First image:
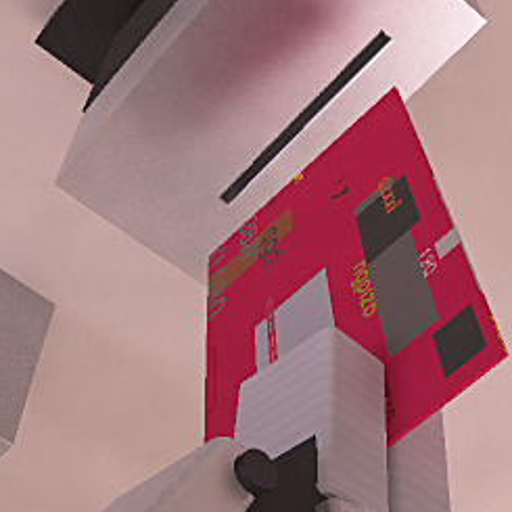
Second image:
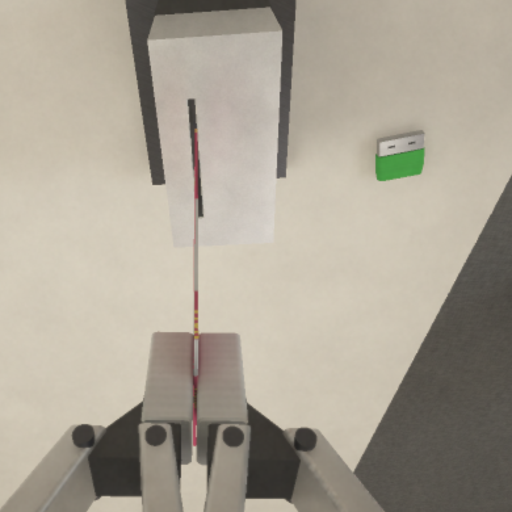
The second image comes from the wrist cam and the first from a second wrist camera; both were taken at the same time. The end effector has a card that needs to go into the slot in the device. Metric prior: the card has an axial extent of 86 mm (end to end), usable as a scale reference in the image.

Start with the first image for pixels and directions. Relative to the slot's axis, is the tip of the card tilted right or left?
Left
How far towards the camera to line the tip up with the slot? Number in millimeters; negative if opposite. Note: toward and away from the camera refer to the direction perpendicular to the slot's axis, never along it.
+0.5
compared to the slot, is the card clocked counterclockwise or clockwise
clockwise
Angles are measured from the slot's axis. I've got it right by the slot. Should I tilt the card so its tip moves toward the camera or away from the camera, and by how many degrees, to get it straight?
Tip toward the camera, 4°
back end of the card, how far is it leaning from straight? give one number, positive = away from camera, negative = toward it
-4°
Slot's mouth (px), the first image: (301, 122)
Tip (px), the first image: (299, 175)
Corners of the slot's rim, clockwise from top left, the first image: (381, 32), (391, 40), (228, 205), (218, 198)
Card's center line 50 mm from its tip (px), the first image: (320, 317)
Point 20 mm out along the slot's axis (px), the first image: (301, 168)
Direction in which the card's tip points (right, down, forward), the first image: [-0.11, -0.44, 0.89]
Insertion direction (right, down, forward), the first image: [-0.04, -0.51, 0.86]
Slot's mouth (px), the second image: (196, 163)
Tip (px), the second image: (195, 190)
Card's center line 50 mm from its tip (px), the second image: (195, 290)
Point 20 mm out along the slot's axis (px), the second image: (195, 189)
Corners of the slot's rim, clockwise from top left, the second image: (187, 100), (194, 99), (203, 217), (197, 217)
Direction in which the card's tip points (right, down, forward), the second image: [0.00, -0.69, 0.73]
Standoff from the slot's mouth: 21.8 mm
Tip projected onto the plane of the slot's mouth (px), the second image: (195, 162)
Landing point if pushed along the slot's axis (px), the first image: (299, 125)
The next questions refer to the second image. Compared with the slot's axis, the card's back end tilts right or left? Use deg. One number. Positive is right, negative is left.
0
